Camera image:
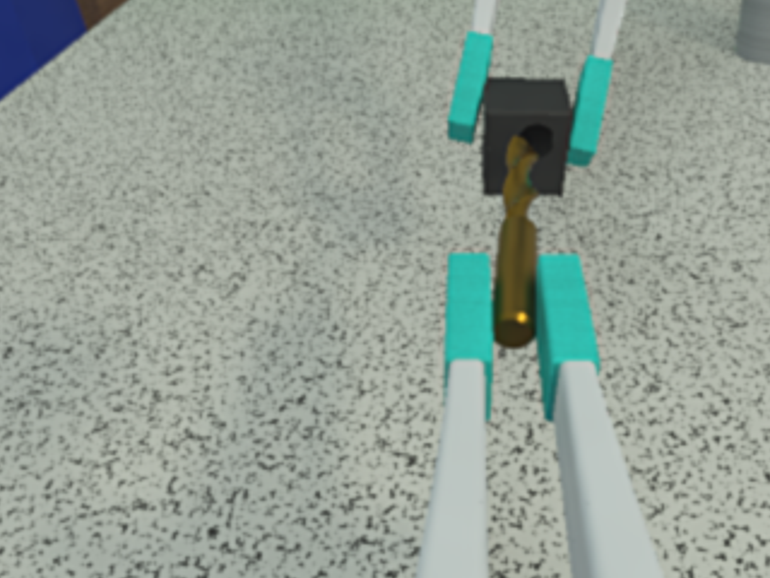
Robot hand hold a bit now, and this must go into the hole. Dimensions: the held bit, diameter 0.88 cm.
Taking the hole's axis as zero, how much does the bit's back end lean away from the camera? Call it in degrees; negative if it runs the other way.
-5
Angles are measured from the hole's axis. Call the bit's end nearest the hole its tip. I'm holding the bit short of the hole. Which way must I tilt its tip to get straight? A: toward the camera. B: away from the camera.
A
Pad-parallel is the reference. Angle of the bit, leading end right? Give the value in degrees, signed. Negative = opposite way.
5
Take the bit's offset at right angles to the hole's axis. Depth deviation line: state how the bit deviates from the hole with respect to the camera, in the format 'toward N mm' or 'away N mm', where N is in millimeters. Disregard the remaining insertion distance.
toward 4 mm
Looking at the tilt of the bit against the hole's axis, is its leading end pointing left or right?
right
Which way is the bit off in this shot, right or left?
It's off to the left.
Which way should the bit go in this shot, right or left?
It should go right.
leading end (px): (523,148)
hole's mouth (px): (535,141)
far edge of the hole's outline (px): (538,158)
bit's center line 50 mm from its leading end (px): (517,241)
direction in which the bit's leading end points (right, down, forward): [0.08, -0.58, 0.81]
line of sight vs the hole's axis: 28°
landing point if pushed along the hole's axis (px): (521,132)
